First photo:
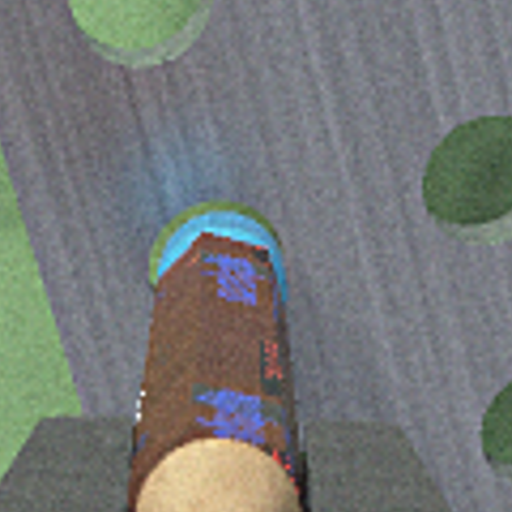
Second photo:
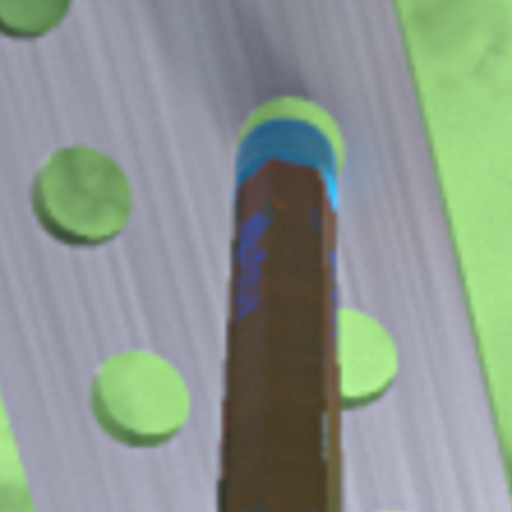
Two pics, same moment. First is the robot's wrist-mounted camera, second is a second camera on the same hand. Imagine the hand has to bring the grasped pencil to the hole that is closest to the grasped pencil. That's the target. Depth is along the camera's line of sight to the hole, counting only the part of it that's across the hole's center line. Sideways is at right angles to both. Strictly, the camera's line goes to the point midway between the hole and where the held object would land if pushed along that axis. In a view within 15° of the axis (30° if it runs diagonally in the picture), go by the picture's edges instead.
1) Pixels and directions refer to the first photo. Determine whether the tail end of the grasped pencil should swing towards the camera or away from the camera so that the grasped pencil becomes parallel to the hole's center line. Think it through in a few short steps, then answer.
If it were straight, the grasped pencil would be seen about 24° from end-on
It's seen about 9° from end-on
Its tail end leans 24 - 9 = 15° towards the camera, so its leading end points away from the camera
=> Away

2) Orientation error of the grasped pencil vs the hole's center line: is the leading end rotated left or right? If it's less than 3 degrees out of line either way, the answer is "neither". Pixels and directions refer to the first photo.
Right

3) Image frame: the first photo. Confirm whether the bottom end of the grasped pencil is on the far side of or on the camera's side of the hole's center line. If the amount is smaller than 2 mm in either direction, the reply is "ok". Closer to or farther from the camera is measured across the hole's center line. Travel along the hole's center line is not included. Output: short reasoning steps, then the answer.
The first photo: leading end at (221, 274), hole at (216, 265)
The second photo: leading end at (286, 158), hole at (290, 150)
Let g be the gap along the axis, d the offset away from the first photo's camera, and s the offset to the right in the first photo
s ≈ 0.1 mm
In the first photo it looks 0.8 mm out along the axis: 0.4 g + 0.92 d = 0.8
In the second photo it looks 1.0 mm out along the axis: 0.27 g - 0.49 d + 0.83 s = 1.0
Solving: g = 2.8 mm, d = -0.3 mm
=> ok
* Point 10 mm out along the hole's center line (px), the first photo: (236, 311)
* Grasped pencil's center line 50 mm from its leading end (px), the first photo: (220, 396)
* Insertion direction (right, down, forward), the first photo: [-0.16, -0.45, 0.88]
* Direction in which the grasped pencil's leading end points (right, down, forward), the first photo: [0.01, -0.25, 0.97]
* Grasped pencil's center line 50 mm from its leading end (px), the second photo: (282, 410)
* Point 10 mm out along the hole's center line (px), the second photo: (273, 171)
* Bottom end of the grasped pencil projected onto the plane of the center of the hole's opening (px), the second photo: (290, 153)
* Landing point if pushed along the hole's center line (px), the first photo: (216, 262)
